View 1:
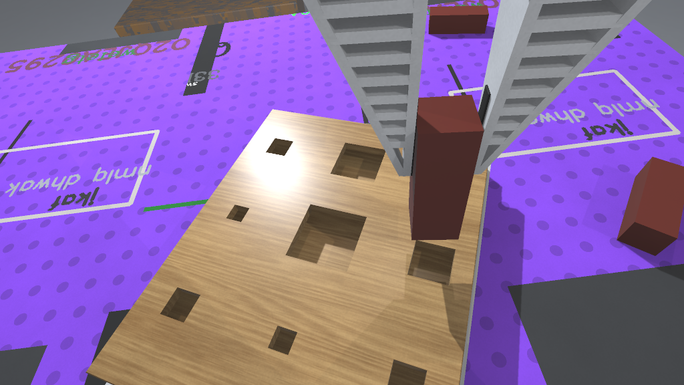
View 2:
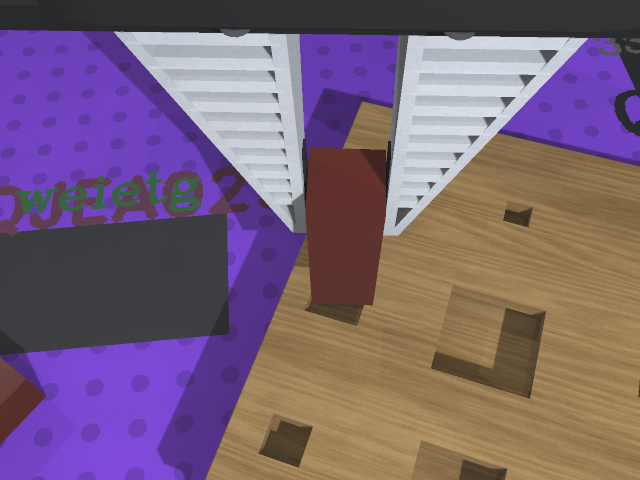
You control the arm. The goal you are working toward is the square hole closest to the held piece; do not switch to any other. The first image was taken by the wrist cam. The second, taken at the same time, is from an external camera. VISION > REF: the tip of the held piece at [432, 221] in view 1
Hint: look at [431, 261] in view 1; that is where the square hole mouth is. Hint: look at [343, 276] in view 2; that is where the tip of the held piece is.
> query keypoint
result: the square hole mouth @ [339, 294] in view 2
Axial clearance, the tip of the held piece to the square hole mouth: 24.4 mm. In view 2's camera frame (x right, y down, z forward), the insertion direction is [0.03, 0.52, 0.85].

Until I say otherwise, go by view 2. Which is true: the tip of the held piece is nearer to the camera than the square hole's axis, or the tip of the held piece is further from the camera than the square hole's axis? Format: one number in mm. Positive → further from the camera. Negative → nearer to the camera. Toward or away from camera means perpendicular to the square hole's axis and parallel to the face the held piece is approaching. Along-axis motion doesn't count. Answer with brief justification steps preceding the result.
View 2: tip at [343, 276], square hole at [339, 294]
View 1: tip at [432, 221], square hole at [431, 261]
Let g be the gap along the axis, d the offset away from view 2's camera, and s the offset to the right in view 2
s ≈ 1.3 mm
In view 2 it looks 5.6 mm out along the axis: 0.45 g + 0.89 d - 0.01 s = 5.6
In view 1 it looks 16.1 mm out along the axis: 0.47 g - 0.84 d - 0.27 s = 16.1
Solving: g = 24.3 mm, d = -6.0 mm
Answer: -6.0

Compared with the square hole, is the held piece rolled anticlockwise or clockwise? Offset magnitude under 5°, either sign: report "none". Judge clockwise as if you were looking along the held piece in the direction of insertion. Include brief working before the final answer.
Across its tip, its midline runs from [313, 275] to [373, 277]
Matched to the square hole, that would run from [314, 267] to [371, 285]
So it's rolled about 16° anticlockwise
Answer: anticlockwise

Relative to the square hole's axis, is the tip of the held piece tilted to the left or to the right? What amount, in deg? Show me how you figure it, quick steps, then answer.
Tip at [343, 276]
50 mm back along its center line: [346, 189]
If it were straight, that would be at [344, 177]
The difference has a component of 2.2 px to the right
At about 4.17 px/mm, that's 2.2 / 4.17 = 0.5 mm
Its top leans asin(0.5 / 50) = 1° that way, so its tip points to the left
Answer: 1° left

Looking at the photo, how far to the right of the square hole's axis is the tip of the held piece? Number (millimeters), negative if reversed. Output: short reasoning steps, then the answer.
Tip at [343, 276], square hole at [339, 294]
Gap along the axis ≈ 24.4 mm
Pushed straight in, it lands at [342, 310]
Its miss has a component of 4.0 px to the right
Scale that way ≈ 2.95 px/mm
Offset = 4.0 / 2.95 = 1.4 mm
Answer: 1.4

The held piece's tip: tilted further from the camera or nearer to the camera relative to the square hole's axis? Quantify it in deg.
4° further

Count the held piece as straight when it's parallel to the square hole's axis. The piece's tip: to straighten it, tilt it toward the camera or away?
Toward, by 4°.
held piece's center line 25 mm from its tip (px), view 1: [437, 179]
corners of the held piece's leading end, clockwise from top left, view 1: [408, 205], [451, 204], [458, 239], [411, 240]
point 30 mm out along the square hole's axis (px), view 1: [439, 226]
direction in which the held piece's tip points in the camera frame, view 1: [0.10, 0.67, 0.74]
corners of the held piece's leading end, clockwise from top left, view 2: [314, 248], [373, 250], [372, 305], [311, 303]
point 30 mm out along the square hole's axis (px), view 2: [338, 249]
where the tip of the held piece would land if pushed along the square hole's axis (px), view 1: [427, 250]
